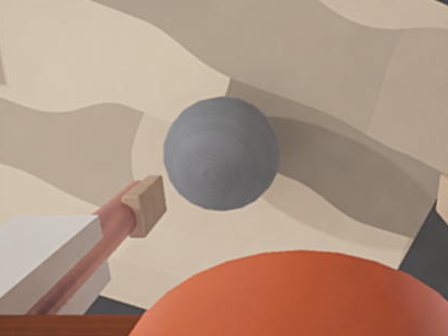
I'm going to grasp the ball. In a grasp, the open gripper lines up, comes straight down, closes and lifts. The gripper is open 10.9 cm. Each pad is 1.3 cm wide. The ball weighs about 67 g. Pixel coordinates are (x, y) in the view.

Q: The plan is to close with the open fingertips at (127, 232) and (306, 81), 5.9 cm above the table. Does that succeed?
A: No
